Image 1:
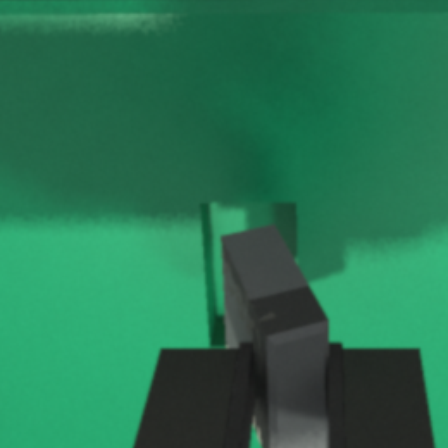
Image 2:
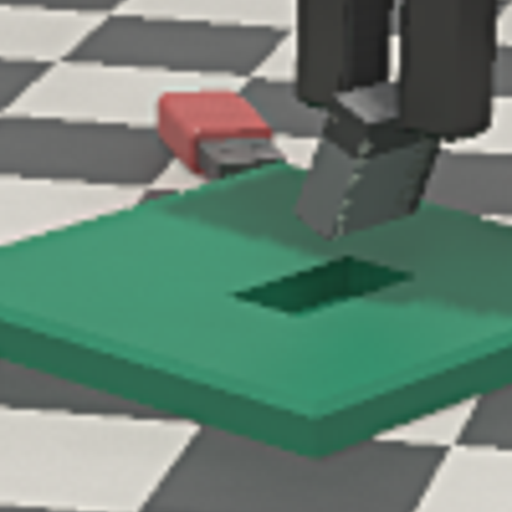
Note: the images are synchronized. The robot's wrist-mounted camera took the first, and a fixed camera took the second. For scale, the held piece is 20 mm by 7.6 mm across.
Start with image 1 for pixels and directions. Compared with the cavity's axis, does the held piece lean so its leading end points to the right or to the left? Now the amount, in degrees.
left, 21 degrees
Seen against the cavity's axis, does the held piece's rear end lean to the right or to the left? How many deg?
right, 21 degrees
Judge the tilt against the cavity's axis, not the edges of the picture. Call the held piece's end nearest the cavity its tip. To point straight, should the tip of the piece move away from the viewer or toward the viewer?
toward
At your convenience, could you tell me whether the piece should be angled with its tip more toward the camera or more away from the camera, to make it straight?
Toward
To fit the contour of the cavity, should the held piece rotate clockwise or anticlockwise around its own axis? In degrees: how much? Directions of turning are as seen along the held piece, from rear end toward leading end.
0 degrees
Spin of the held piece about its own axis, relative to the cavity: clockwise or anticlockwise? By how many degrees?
0 degrees
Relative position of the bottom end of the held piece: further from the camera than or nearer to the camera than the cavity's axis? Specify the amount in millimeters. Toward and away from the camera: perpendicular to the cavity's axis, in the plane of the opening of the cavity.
nearer, 5.7 mm
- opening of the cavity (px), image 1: (251, 277)
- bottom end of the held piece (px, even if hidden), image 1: (248, 287)
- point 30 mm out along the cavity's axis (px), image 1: (230, 436)
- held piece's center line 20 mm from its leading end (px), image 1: (294, 386)
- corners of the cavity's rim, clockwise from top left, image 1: (200, 202), (296, 202), (299, 346), (209, 347)
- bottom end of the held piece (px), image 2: (354, 217)
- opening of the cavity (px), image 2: (324, 285)
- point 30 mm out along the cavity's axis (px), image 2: (327, 94)
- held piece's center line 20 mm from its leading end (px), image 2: (393, 107)
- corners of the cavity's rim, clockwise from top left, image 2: (227, 295), (347, 255), (419, 276), (300, 317)
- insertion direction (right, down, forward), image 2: [-0.06, 0.95, 0.29]
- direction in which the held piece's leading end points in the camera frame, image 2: [-0.35, 0.82, 0.45]
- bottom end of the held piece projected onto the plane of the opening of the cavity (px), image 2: (352, 278)
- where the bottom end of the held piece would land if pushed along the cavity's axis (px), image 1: (254, 246)
